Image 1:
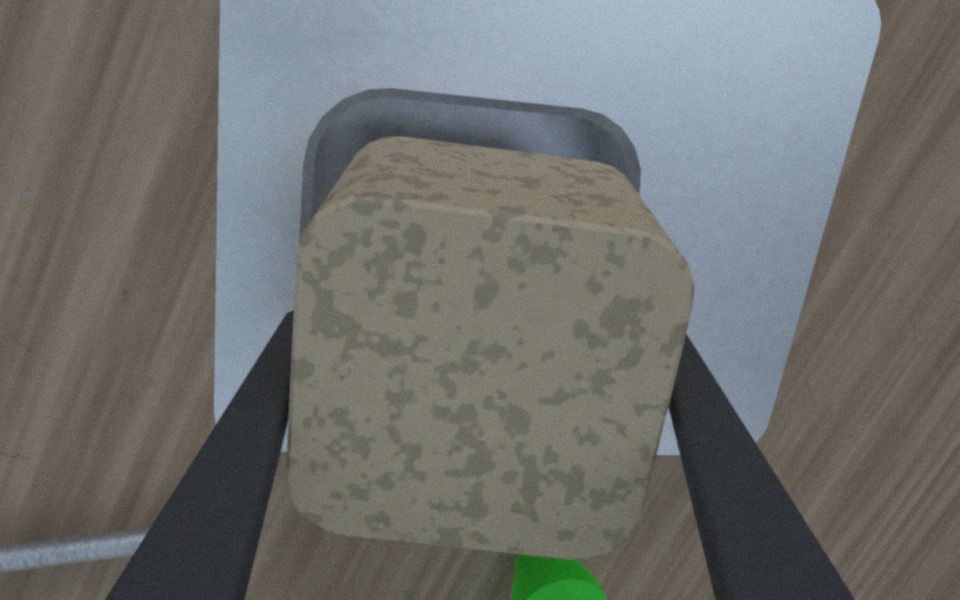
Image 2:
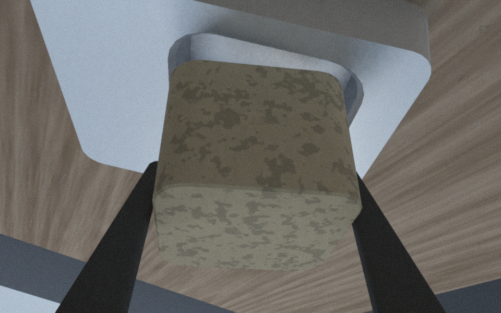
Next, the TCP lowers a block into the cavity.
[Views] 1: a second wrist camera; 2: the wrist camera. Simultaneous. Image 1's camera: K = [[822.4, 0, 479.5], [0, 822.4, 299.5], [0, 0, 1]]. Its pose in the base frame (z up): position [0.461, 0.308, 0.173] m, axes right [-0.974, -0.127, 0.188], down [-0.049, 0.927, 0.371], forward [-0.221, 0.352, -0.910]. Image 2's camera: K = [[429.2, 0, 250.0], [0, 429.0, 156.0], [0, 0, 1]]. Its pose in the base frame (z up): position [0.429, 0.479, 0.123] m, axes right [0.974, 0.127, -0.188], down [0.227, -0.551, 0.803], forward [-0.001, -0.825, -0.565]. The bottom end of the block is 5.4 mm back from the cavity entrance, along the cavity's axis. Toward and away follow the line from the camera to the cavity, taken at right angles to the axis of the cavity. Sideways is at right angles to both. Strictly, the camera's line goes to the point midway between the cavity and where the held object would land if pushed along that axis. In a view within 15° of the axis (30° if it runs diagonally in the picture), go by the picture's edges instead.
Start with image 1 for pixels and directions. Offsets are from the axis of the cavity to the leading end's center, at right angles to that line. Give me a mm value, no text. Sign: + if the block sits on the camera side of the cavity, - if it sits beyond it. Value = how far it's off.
-3
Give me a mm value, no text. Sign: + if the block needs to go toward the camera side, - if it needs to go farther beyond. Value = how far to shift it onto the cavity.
3
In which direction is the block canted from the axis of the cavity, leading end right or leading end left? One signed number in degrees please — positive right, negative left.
10
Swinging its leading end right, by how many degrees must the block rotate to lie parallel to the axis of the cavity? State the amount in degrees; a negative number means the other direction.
-10
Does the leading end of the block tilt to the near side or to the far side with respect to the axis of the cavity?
Far side
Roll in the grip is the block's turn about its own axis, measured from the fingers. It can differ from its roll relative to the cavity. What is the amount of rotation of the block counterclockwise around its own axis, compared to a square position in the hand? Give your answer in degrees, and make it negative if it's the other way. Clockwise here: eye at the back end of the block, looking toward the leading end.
-7
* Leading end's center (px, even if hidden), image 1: (480, 288)
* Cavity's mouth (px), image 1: (467, 266)
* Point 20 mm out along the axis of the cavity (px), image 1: (487, 304)
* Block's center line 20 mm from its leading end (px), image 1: (480, 330)
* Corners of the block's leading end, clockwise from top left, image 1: (352, 132), (644, 170), (591, 423), (333, 394)
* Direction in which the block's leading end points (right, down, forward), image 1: [0.00, -0.37, 0.93]
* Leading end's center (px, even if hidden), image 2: (250, 121)
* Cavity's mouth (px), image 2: (257, 115)
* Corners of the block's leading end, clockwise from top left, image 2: (171, 56), (347, 73), (306, 168), (174, 158)
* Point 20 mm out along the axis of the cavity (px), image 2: (246, 160)
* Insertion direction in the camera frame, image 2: [0.19, -0.80, 0.56]
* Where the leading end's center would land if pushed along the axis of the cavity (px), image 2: (253, 110)
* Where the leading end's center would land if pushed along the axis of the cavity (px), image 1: (475, 278)
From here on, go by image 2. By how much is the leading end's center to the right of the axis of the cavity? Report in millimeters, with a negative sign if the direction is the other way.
-2
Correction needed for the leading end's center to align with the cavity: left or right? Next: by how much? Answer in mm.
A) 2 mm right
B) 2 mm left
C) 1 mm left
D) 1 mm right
A
